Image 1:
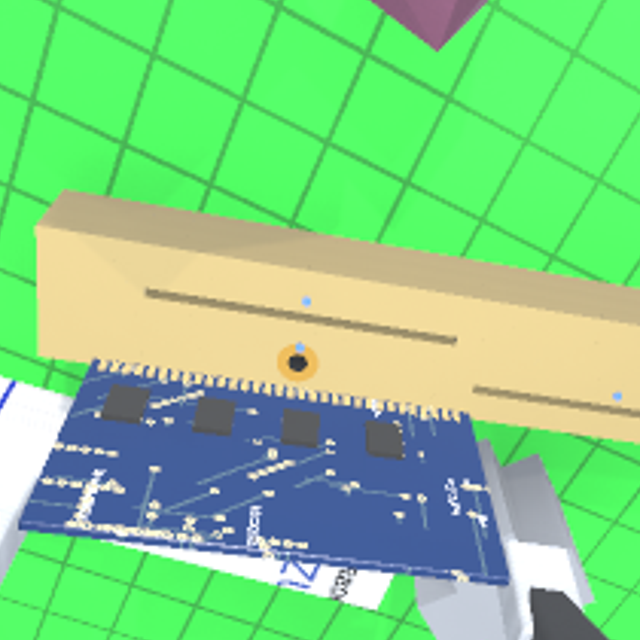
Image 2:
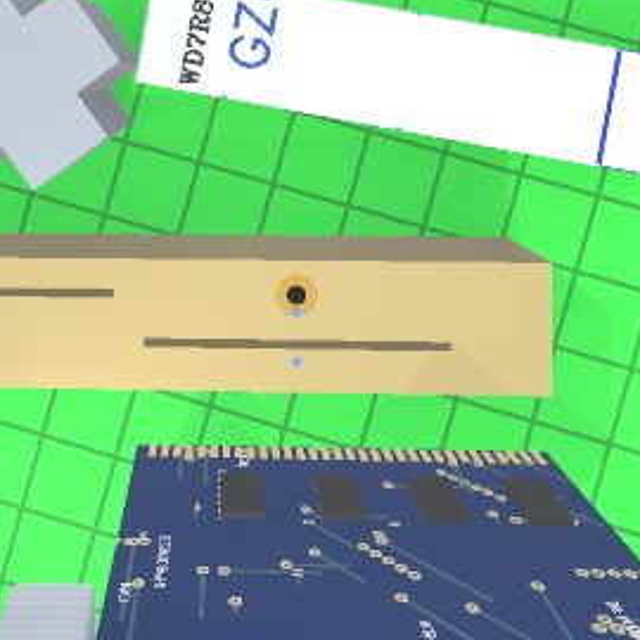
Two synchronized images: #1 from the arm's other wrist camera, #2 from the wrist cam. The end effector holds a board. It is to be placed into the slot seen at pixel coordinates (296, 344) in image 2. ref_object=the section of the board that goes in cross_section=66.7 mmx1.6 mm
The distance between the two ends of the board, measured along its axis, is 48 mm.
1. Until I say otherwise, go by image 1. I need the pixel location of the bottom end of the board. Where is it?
(286, 389)

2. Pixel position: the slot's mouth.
(304, 317)

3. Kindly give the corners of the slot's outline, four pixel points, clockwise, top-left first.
(148, 288), (453, 337), (451, 345), (148, 297)

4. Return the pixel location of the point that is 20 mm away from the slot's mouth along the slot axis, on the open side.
(302, 359)

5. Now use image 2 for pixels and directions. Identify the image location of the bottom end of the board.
(339, 452)

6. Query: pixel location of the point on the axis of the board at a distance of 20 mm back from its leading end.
(363, 528)

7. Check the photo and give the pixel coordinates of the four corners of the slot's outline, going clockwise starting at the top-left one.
(147, 338), (447, 342), (447, 351), (147, 347)

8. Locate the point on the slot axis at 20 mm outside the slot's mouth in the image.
(307, 383)

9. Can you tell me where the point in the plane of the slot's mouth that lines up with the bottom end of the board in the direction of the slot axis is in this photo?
(309, 358)

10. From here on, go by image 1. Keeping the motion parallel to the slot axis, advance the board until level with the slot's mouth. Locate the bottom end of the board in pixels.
(293, 302)

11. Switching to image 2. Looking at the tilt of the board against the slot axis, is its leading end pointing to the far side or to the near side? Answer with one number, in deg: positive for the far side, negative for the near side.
0.0

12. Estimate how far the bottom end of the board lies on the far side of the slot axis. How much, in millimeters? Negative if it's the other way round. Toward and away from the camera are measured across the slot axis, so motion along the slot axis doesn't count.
3.6

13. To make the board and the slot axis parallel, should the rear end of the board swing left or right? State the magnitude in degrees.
0.0°
